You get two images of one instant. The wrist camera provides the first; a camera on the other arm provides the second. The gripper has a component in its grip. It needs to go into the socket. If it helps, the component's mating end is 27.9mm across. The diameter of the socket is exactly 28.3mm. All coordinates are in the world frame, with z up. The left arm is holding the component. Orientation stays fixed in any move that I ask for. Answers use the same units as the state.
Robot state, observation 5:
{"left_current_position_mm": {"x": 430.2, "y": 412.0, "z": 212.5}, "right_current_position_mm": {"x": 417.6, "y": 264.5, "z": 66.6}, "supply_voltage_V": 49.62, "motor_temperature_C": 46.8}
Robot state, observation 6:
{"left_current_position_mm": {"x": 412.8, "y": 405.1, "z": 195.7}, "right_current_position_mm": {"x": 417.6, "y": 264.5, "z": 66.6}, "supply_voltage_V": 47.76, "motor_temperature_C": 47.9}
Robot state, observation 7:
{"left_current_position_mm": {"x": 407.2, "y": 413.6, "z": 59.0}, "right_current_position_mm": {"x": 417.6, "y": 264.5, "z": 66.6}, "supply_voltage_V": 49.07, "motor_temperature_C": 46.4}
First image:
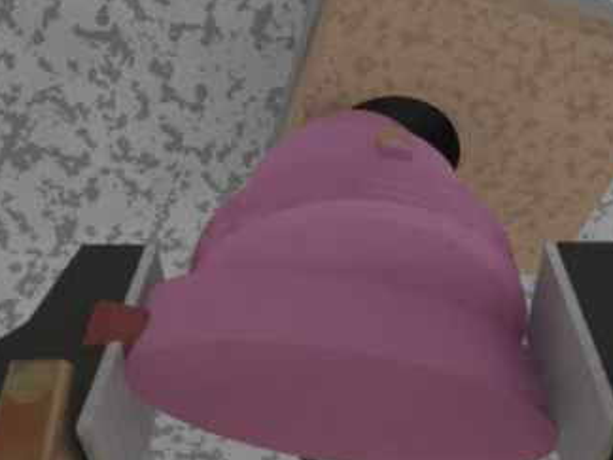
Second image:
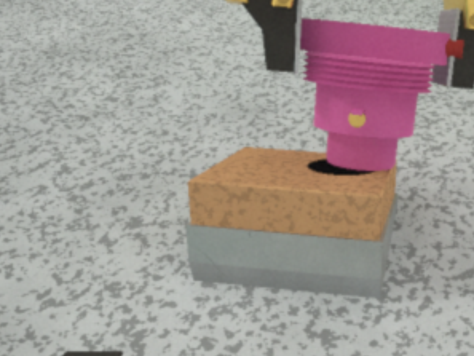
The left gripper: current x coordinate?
407.2
